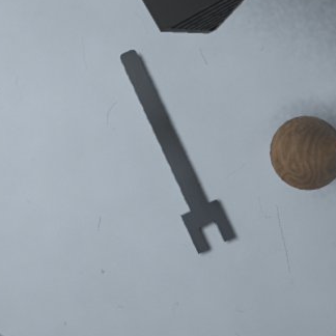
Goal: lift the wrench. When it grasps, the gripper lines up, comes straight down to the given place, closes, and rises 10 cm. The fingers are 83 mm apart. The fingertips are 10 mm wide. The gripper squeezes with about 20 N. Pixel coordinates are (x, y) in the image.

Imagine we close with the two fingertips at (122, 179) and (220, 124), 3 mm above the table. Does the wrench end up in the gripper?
Yes.
